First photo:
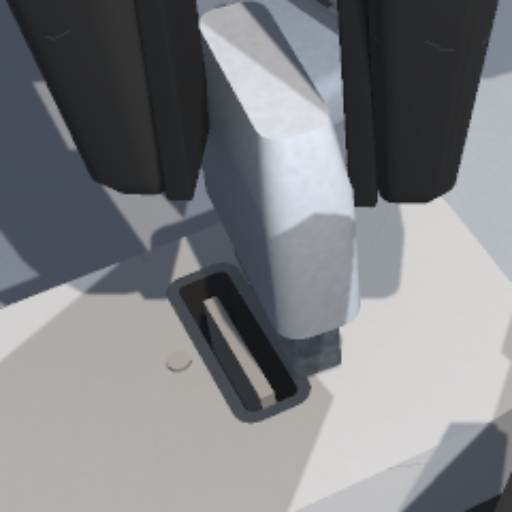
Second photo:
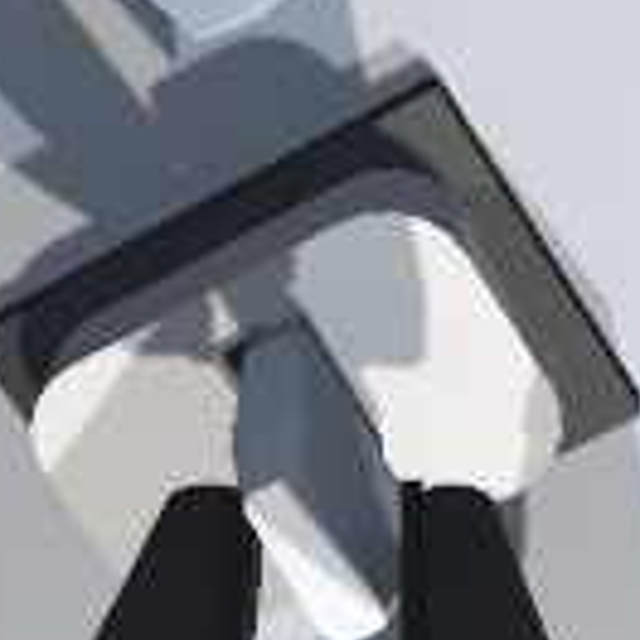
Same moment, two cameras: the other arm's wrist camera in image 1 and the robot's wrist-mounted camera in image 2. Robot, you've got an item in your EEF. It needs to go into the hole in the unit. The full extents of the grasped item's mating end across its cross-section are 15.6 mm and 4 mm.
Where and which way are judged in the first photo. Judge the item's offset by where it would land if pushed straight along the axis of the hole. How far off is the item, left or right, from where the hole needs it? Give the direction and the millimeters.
4.5 mm right

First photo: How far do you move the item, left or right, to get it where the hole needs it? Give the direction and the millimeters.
4.5 mm left

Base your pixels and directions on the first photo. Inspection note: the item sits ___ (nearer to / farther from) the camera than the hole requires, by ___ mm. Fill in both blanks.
Farther from, 1.9 mm

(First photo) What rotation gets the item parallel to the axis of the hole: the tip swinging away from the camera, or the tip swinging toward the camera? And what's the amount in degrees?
2° toward

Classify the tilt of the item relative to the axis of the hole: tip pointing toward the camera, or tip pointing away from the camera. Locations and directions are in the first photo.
Away

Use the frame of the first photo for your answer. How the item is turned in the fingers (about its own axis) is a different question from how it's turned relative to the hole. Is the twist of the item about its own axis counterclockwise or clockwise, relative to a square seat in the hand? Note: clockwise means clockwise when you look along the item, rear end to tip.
Counterclockwise

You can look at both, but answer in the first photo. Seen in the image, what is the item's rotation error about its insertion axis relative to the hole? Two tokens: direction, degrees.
clockwise 4

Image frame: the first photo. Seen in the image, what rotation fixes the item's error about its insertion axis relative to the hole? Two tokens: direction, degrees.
anticlockwise 4

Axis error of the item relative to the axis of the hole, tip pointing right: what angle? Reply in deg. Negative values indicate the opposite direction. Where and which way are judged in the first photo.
-2
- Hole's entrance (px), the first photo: (236, 339)
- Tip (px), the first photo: (286, 307)
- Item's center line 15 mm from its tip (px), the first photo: (273, 178)
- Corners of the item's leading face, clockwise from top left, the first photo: (233, 253), (277, 239), (343, 365), (296, 382)
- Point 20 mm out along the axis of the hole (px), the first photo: (201, 158)
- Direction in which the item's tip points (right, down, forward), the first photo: [0.00, 0.76, 0.66]
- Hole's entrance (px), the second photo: (285, 408)
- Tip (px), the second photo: (326, 383)
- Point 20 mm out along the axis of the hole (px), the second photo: (261, 536)
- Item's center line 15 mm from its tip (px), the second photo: (320, 479)
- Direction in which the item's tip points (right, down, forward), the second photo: [0.00, -0.27, 0.96]
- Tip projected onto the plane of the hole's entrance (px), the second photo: (326, 380)
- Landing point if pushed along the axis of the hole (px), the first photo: (287, 312)

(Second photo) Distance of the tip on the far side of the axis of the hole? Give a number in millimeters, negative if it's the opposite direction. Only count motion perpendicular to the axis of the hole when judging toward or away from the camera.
-3.6

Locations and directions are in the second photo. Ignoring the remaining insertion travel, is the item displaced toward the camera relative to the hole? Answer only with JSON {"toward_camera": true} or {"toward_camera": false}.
{"toward_camera": true}

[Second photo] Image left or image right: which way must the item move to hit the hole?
Image left
